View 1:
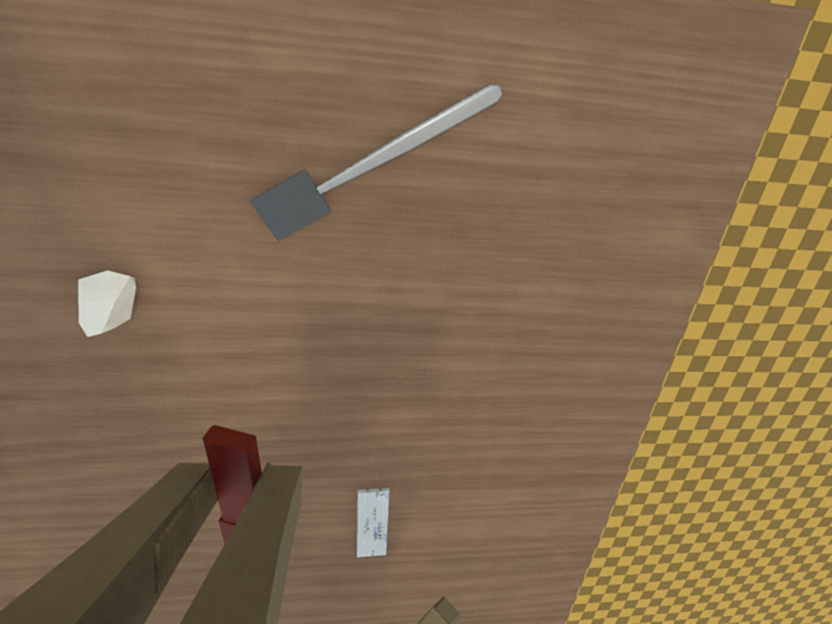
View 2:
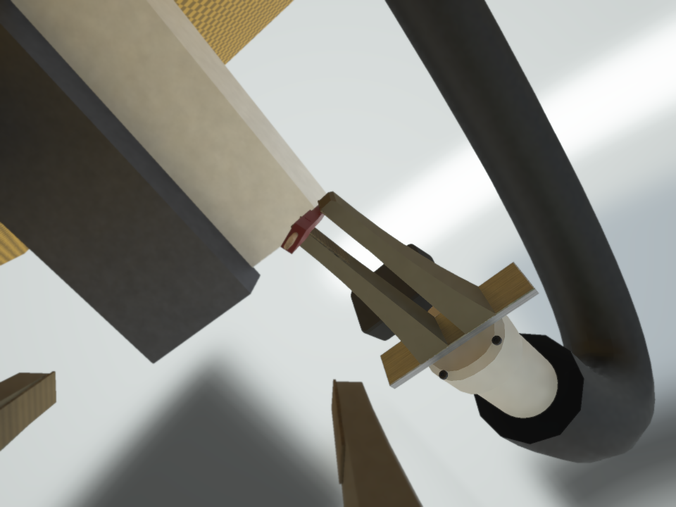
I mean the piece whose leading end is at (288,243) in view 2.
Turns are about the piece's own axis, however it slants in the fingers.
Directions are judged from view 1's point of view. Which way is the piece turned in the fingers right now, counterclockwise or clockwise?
clockwise
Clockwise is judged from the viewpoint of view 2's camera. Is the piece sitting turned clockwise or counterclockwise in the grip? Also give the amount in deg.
counterclockwise, 16°
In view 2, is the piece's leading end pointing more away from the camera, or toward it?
toward
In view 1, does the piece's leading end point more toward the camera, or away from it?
away
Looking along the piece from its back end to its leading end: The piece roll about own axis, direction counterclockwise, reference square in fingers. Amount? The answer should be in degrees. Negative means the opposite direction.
-16
